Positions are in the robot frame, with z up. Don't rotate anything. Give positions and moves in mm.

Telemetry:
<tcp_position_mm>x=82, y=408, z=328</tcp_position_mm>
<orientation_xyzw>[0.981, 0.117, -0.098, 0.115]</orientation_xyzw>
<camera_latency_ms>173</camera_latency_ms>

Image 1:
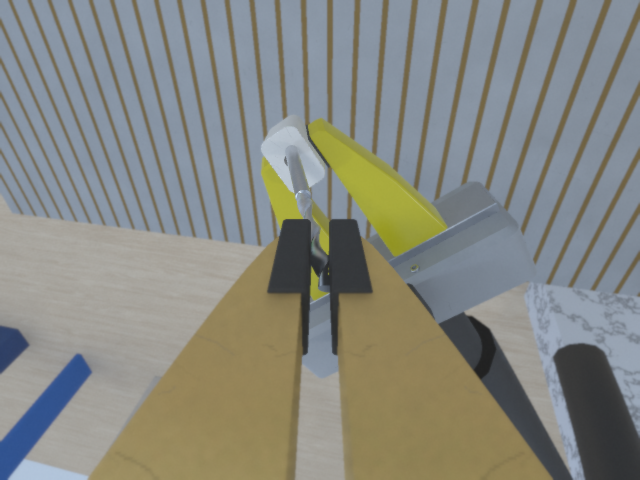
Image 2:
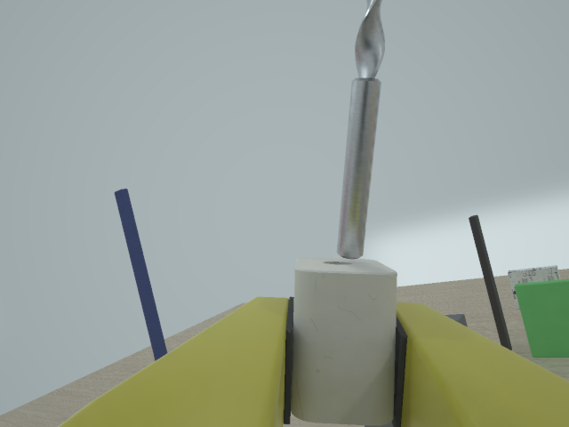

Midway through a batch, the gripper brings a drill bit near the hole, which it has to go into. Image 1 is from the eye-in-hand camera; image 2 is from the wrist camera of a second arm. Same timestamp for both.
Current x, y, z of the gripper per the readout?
x=82, y=408, z=328
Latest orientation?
[0.981, 0.117, -0.098, 0.115]
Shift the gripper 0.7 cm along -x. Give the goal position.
x=75, y=408, z=328
